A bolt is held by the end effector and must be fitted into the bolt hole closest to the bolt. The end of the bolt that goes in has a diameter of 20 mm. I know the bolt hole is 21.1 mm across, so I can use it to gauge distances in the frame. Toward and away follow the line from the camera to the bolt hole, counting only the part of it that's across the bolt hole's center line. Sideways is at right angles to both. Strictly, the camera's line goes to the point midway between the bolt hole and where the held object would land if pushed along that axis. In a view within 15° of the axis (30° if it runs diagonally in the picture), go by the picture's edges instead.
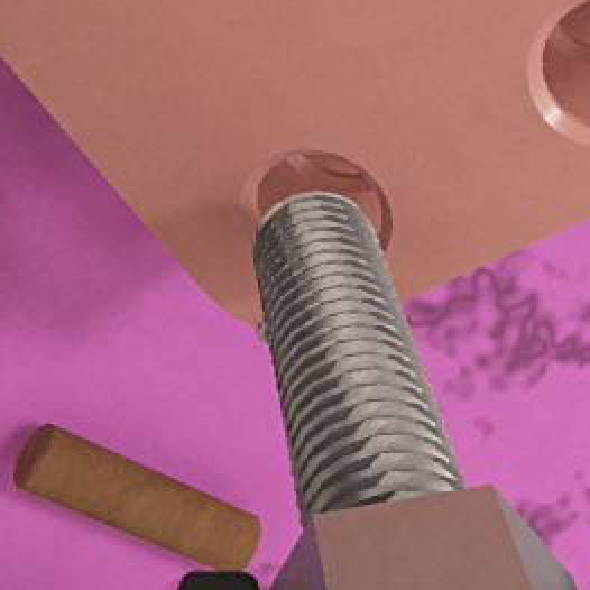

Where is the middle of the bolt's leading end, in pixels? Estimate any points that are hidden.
(313, 243)
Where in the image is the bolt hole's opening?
(316, 218)
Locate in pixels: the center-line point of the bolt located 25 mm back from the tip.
(336, 331)
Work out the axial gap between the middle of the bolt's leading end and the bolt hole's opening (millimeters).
7.4
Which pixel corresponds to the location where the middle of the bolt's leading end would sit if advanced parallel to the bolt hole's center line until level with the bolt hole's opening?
(321, 218)
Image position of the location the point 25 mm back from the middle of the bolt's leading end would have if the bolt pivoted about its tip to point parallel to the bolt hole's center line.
(282, 338)
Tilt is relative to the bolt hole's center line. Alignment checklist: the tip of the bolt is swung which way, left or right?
left
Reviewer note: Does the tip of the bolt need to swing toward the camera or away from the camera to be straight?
The tip needs to swing 8° toward the camera.
